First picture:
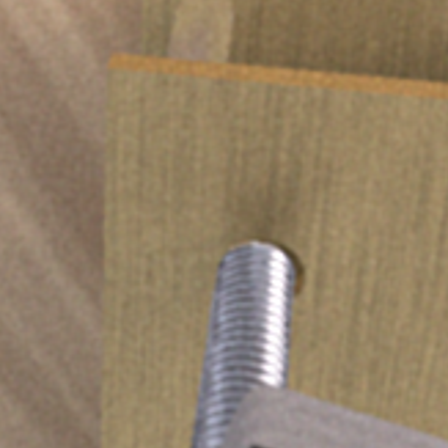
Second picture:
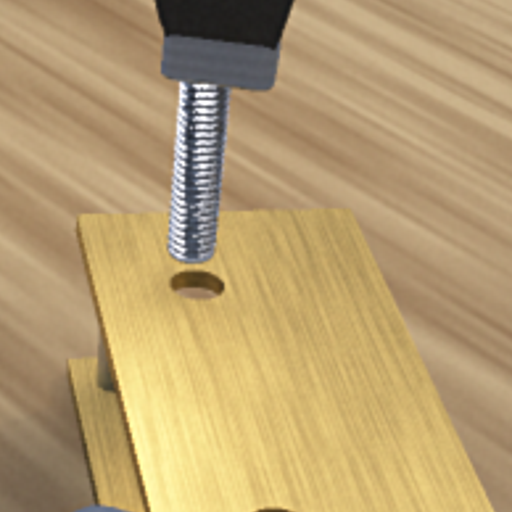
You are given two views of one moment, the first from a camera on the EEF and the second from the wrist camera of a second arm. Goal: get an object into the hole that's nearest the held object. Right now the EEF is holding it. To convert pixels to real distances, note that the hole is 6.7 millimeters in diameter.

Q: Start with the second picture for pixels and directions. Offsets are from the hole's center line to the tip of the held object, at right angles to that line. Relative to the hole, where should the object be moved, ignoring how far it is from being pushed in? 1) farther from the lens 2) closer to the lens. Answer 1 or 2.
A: 2
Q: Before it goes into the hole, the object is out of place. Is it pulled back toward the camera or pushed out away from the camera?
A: Pushed out
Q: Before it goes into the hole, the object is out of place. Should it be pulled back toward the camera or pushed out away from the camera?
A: Pulled back
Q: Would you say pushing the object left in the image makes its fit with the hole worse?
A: Yes
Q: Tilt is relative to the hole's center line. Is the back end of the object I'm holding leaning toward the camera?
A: Yes.
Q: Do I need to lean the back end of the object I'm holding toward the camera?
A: No.
